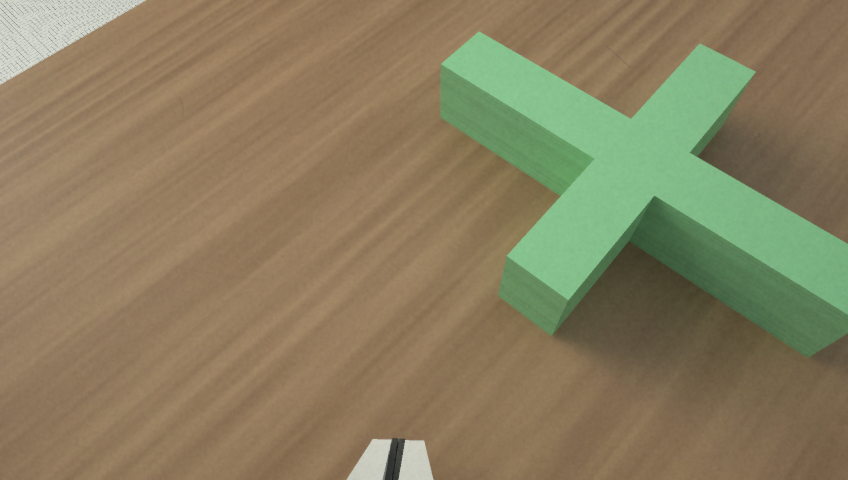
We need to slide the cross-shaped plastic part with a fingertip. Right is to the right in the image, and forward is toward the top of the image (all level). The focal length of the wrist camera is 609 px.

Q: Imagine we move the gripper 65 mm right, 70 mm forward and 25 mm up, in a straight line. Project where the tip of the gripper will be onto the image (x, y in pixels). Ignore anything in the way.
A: (639, 165)

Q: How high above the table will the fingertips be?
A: 33 mm

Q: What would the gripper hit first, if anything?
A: The cross-shaped plastic part
